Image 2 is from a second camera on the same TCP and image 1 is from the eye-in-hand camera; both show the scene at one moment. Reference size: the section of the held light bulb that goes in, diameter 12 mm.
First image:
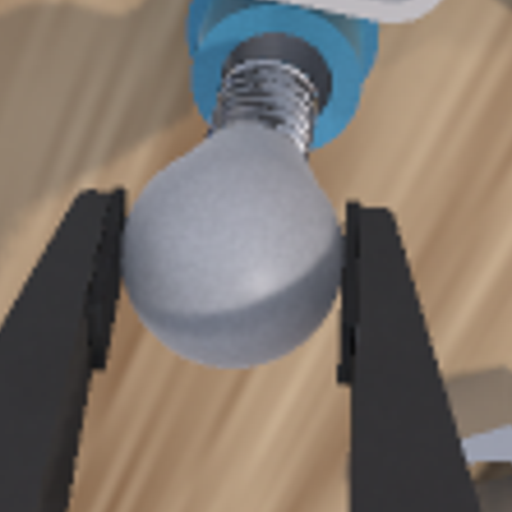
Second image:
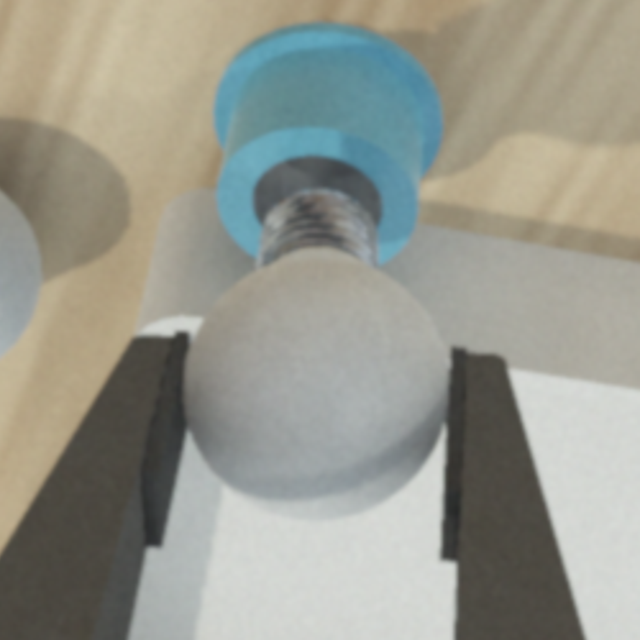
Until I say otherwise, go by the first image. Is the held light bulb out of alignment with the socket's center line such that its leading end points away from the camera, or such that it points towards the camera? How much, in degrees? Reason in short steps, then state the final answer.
If it were straight, the held light bulb would be seen about 28° from end-on
It's seen about 41° from end-on
Its tail end leans 41 - 28 = 13° away from the camera, so its leading end points towards the camera
Answer: towards, 13°
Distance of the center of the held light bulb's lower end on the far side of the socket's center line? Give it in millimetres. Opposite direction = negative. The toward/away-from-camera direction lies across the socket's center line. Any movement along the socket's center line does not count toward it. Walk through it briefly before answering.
The first image: leading end at [269, 95], socket at [276, 82]
The second image: leading end at [319, 237], socket at [317, 205]
Let g be the gap along the axis, d the offset away from the first image's camera, and s the offset to the right in the first image
s ≈ -0.5 mm
In the first image it looks 1.6 mm out along the axis: 0.47 g + 0.88 d = 1.6
In the second image it looks 3.2 mm out along the axis: 0.67 g - 0.74 d + 0.01 s = 3.2
Solving: g = 4.3 mm, d = -0.5 mm
Answer: -0.5
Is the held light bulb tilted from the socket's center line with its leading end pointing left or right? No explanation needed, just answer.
right
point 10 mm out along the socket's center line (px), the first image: [270, 123]
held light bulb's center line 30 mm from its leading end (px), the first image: [226, 283]
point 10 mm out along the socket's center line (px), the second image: [308, 273]
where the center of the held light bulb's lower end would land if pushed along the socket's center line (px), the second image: [322, 209]
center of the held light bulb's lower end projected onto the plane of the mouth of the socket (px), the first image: [272, 78]
